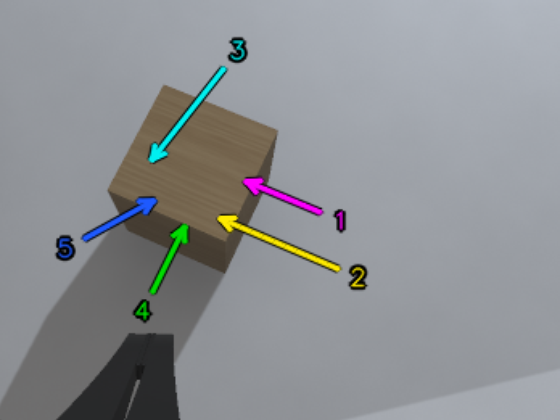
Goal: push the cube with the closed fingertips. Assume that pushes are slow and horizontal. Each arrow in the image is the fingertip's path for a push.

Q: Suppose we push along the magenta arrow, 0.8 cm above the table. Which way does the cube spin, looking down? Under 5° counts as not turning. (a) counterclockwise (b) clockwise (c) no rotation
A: a
